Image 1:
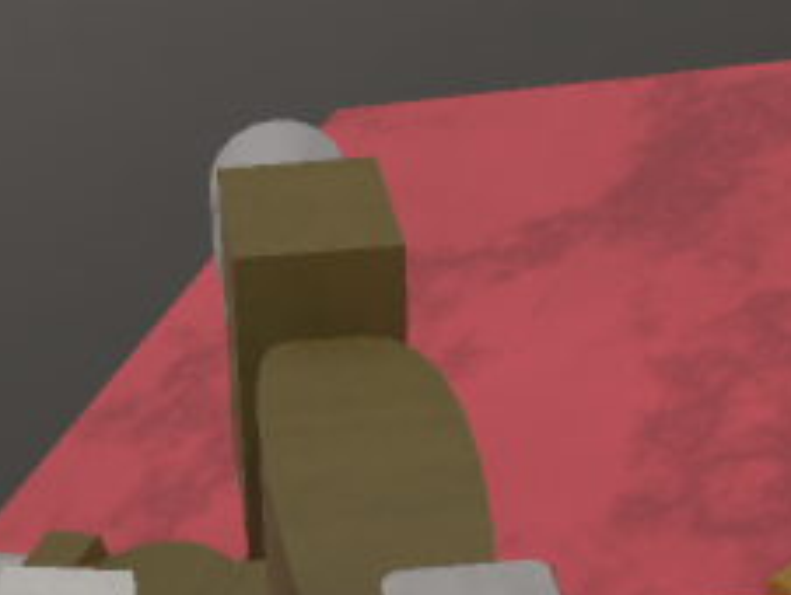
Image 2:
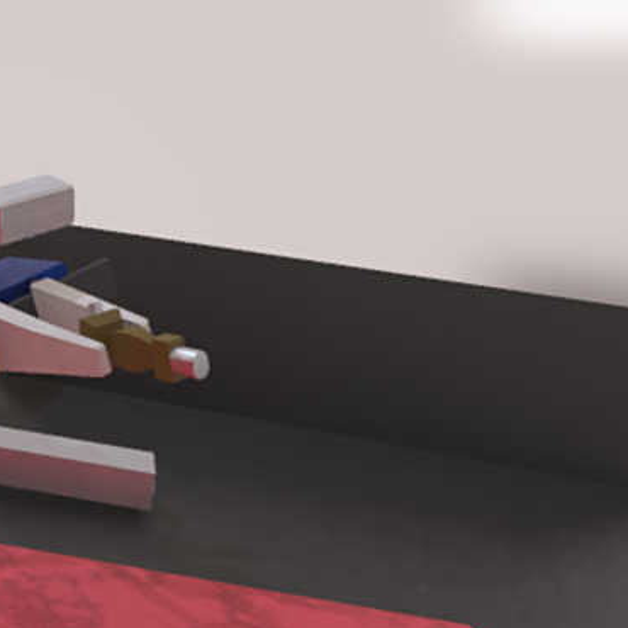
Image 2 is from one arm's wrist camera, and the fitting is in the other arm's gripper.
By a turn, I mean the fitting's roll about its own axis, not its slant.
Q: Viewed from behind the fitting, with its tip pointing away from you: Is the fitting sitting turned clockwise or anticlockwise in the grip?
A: anticlockwise
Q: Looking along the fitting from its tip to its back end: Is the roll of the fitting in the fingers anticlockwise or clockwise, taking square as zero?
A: clockwise
